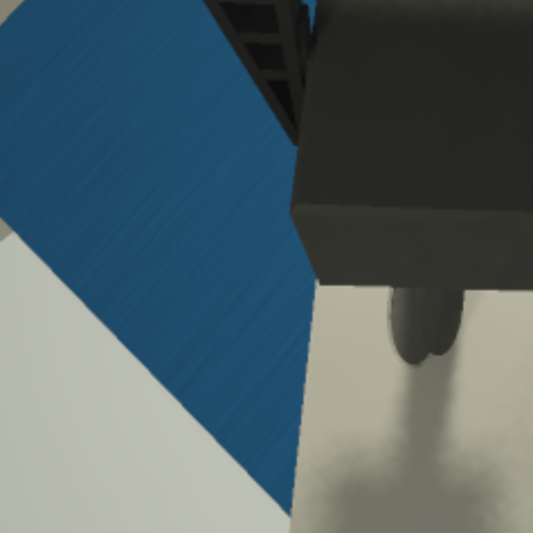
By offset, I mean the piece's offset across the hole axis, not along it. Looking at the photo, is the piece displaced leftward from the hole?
No
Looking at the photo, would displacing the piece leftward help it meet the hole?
Yes
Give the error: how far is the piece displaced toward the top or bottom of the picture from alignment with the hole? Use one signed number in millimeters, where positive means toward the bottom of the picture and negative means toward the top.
-1 mm
